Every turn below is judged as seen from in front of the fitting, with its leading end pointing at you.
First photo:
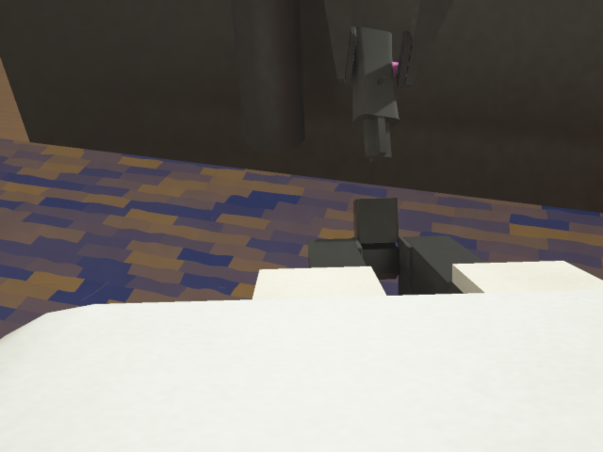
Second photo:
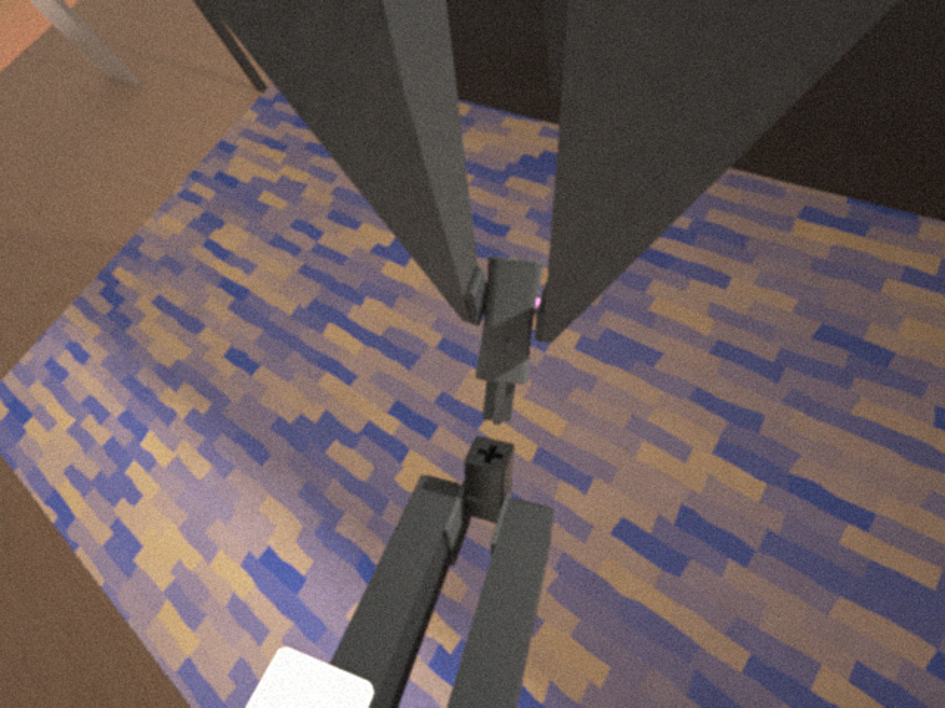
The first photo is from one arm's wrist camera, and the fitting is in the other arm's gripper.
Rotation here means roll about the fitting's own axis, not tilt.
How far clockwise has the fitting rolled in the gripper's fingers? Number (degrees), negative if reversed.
16

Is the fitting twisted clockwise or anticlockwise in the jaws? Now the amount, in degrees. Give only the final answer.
16° clockwise

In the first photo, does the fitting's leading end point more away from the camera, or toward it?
toward
